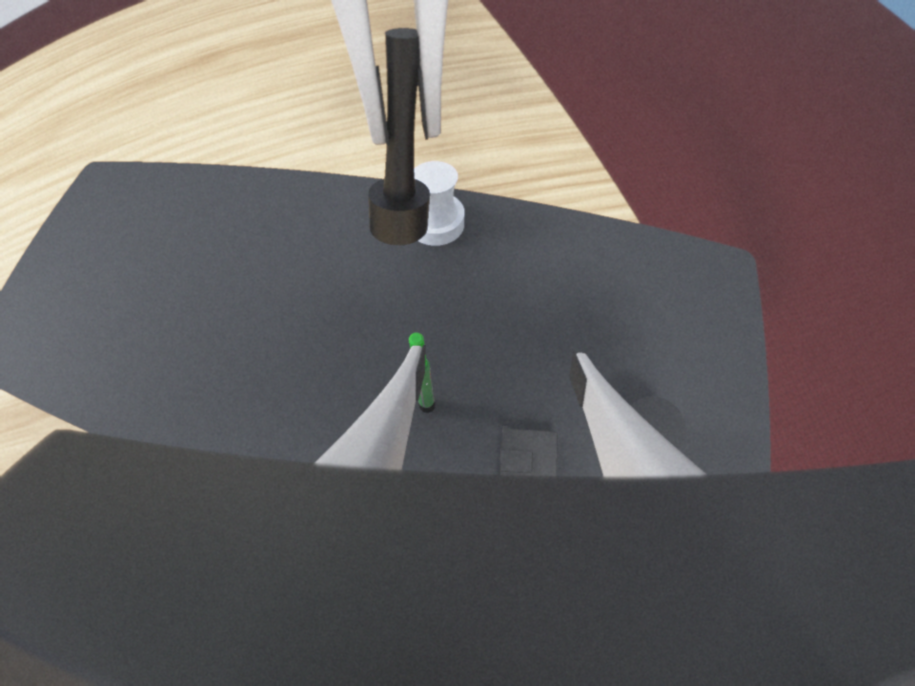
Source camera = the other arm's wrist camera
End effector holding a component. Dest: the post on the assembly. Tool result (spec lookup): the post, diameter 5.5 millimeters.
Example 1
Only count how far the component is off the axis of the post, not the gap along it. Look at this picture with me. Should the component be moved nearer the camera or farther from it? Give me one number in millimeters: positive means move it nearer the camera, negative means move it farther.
-3 mm
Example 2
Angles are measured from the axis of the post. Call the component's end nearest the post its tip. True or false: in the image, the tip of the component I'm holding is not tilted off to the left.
False
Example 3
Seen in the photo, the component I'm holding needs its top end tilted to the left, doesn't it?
Yes
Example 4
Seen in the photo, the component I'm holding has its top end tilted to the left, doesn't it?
No
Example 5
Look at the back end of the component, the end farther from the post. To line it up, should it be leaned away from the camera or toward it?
Toward it
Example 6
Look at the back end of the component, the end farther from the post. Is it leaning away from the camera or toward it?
Away
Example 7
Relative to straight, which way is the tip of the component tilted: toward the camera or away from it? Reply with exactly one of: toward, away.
toward
